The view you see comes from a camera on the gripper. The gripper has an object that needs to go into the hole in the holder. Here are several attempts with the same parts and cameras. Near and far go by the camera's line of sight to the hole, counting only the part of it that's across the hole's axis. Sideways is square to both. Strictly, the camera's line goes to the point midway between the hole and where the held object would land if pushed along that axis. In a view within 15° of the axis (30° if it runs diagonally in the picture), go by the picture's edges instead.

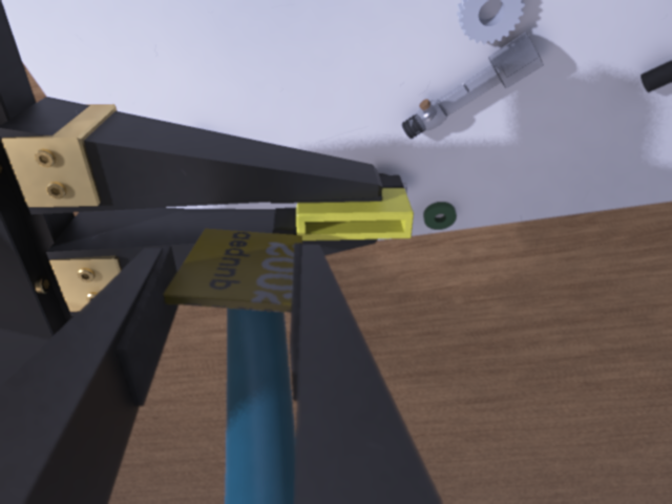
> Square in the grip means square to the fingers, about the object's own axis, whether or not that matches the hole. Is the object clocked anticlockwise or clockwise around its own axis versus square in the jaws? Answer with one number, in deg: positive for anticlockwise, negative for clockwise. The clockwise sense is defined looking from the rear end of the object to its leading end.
-5
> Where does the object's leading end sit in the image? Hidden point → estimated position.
(254, 235)

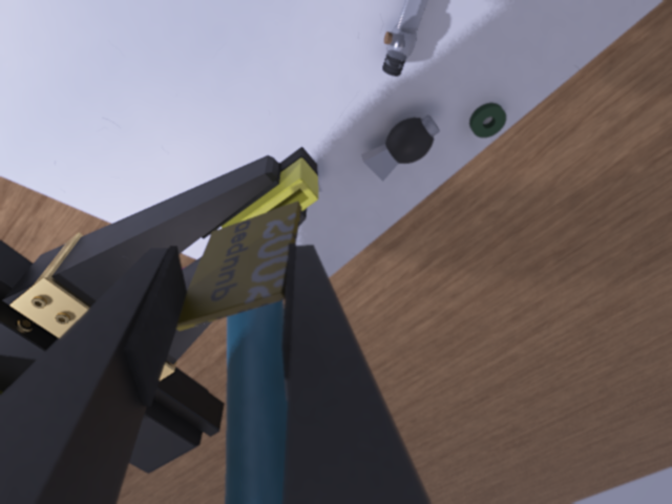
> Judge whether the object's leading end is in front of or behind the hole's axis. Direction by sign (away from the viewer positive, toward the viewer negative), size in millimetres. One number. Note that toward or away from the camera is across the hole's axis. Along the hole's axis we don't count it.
-6.2
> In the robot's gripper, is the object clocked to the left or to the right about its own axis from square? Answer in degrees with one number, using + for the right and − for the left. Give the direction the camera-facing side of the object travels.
-24
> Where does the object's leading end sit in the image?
(256, 219)

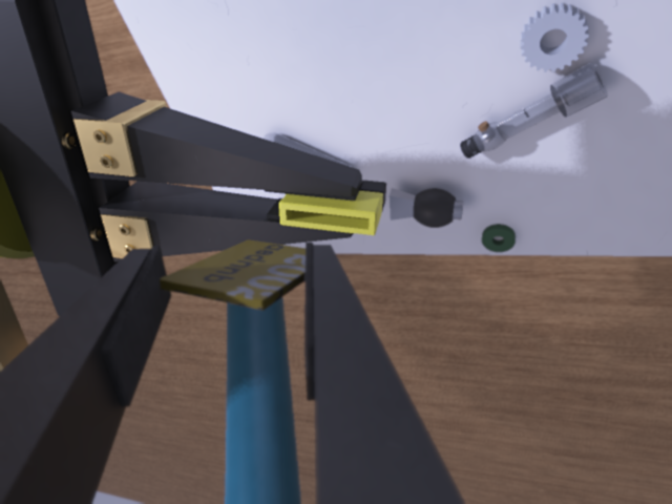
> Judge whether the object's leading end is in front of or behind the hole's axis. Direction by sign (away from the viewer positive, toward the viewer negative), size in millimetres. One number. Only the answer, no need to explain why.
-4.4
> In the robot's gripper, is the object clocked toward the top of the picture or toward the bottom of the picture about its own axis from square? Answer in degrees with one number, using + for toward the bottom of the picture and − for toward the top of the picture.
2
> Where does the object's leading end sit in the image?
(289, 249)

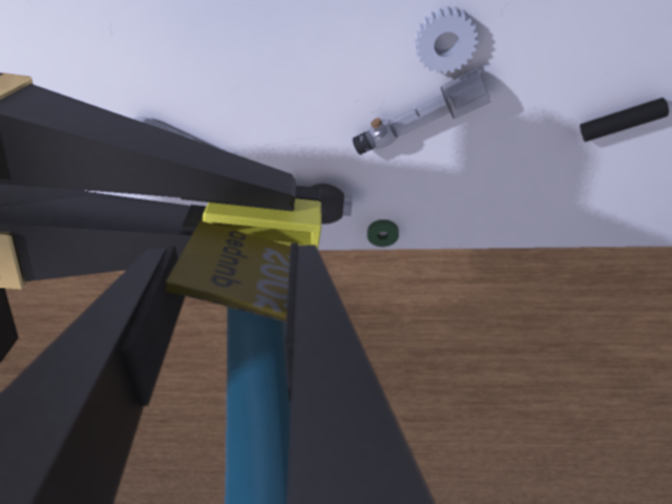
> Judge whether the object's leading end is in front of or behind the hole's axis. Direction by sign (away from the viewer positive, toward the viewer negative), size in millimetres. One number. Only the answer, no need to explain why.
-0.5
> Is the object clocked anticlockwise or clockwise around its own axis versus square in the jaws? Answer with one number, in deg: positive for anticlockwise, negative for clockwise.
-19
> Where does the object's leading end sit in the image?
(248, 237)

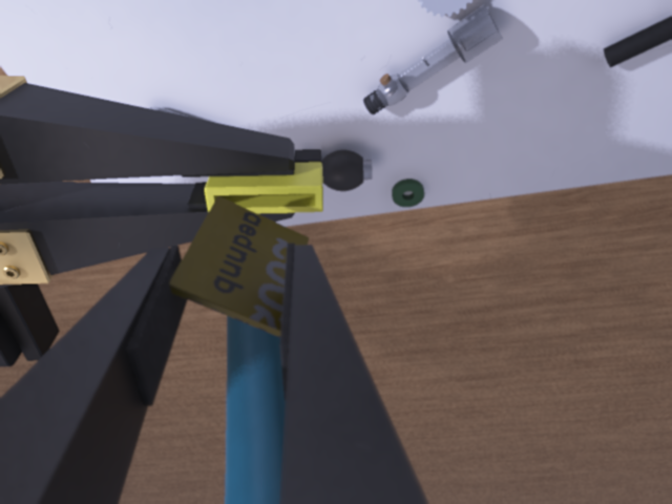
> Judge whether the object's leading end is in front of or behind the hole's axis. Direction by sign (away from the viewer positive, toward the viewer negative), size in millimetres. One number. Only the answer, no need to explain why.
0.7
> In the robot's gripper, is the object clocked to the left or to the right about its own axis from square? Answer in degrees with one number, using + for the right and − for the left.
26
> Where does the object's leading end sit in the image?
(263, 219)

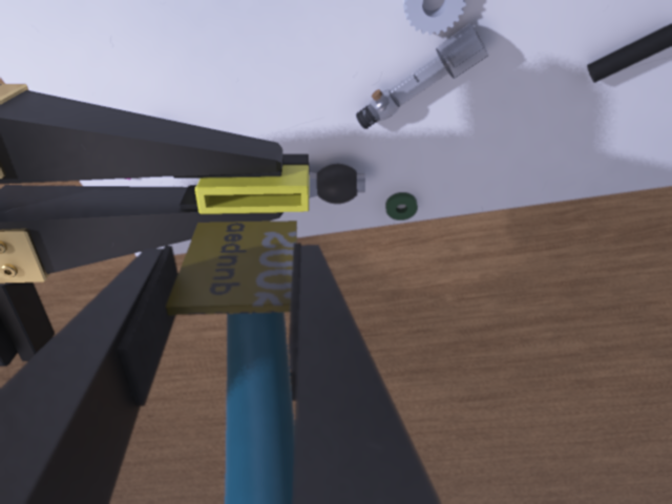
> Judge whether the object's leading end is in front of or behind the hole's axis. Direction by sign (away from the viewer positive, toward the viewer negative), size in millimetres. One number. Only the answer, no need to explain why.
0.0
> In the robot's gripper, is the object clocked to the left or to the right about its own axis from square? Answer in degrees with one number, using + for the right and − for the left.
0
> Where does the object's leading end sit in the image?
(248, 224)

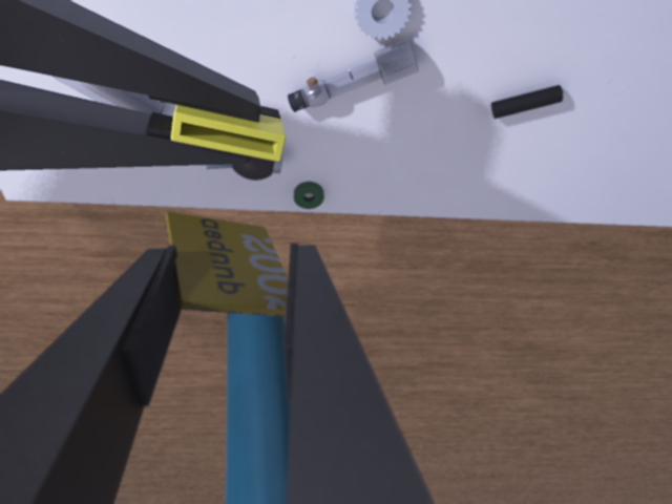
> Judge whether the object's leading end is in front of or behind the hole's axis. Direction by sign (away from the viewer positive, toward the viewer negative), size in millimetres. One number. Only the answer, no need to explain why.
11.6
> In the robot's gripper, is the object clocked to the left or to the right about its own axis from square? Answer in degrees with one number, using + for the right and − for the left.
23
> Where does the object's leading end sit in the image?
(217, 222)

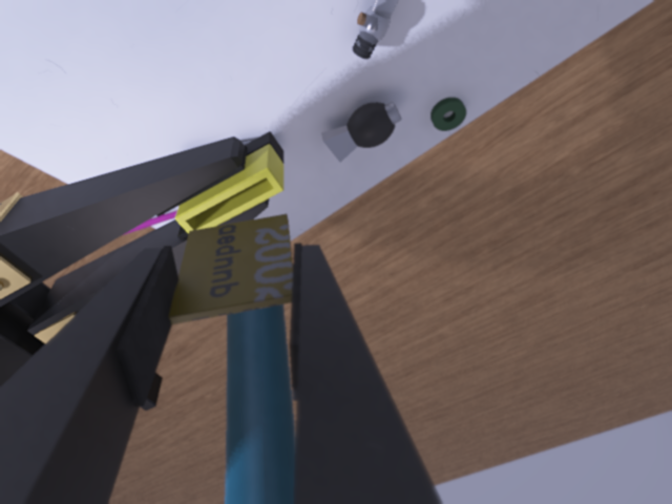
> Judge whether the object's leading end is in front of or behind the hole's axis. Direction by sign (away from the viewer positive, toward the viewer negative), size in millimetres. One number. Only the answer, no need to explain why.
-1.9
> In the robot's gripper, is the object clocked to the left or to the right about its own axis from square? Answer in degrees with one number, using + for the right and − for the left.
-8
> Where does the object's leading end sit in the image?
(239, 225)
